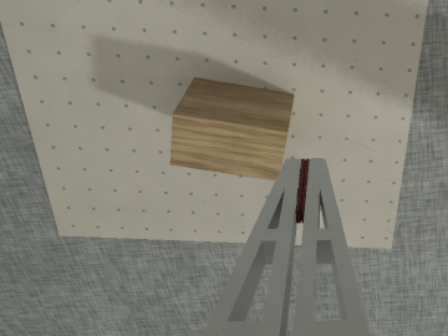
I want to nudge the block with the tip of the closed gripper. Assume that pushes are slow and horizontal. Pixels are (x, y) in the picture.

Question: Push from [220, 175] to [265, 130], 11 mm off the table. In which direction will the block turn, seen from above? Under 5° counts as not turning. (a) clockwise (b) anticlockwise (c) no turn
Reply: b
